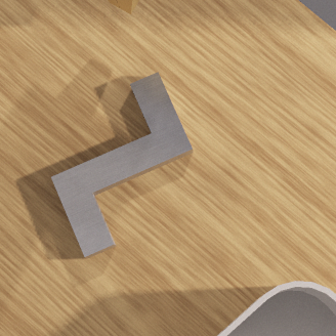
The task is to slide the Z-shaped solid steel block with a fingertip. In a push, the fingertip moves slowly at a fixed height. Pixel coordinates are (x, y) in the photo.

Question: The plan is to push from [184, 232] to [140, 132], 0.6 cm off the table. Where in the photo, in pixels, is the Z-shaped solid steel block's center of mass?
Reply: [123, 164]

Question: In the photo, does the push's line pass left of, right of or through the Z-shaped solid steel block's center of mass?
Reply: Right of it

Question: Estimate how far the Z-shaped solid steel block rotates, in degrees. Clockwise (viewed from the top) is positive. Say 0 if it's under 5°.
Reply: -31
